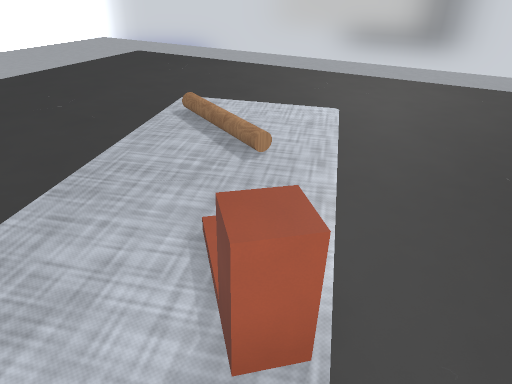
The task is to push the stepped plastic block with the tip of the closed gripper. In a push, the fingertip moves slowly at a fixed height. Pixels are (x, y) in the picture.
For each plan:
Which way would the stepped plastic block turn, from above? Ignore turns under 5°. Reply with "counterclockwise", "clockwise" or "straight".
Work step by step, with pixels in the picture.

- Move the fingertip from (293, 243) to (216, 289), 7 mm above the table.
Center of mass: (257, 272)
Looking along the push, its line passes 20 mm right of the center of mass.
Pushing on the right turns it counterclockwise.
Answer: counterclockwise
